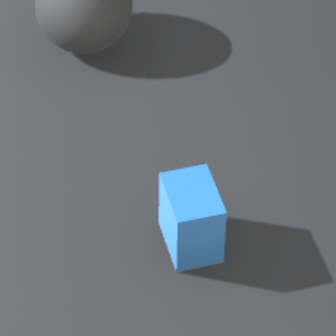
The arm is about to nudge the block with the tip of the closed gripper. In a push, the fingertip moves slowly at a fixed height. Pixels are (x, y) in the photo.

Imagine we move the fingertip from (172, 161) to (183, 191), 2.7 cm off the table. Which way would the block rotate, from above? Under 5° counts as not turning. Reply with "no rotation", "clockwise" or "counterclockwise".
no rotation
